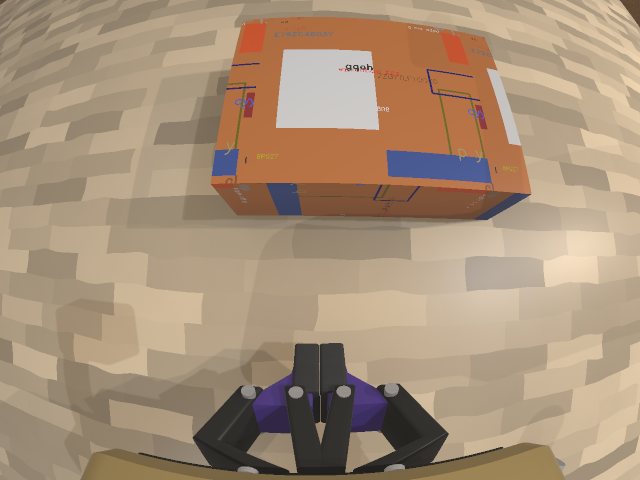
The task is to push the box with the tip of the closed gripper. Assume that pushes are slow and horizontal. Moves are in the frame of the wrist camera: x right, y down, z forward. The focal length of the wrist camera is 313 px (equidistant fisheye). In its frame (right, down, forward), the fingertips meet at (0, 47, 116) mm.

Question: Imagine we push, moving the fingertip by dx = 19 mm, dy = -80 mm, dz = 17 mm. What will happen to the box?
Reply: It slides along with almost no turn.
